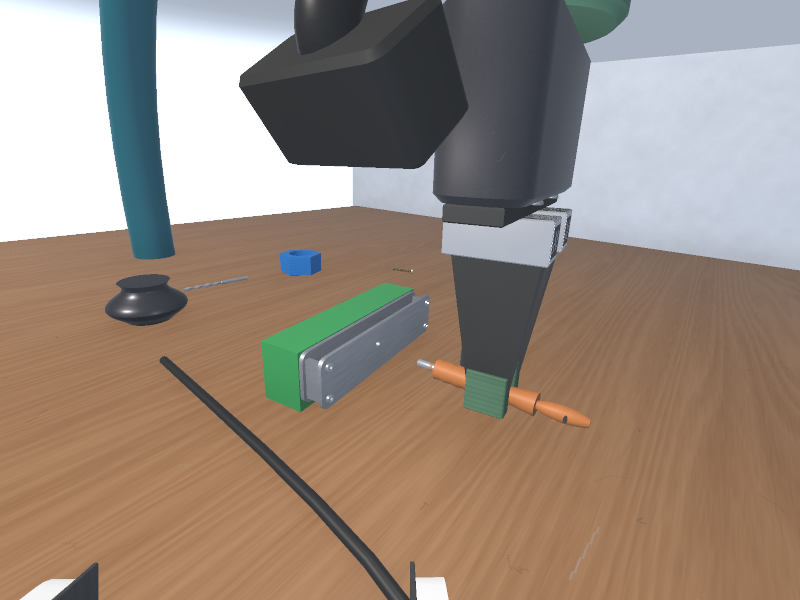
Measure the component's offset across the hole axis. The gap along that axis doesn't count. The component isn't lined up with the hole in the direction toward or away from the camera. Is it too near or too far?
Too near
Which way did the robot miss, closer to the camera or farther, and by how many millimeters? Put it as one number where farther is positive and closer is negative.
-4 mm
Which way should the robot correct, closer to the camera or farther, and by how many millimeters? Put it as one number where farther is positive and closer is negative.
+4 mm
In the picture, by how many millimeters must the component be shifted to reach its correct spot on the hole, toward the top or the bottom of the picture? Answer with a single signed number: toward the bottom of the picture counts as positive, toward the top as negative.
-4 mm
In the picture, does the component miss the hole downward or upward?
It misses downward in the picture.
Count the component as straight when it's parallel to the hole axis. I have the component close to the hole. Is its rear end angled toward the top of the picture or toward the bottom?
Bottom
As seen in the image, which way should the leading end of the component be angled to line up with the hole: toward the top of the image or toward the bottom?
bottom
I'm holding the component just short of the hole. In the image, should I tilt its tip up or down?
Down
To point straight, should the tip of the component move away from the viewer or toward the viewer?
toward
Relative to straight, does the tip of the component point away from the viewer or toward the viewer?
away
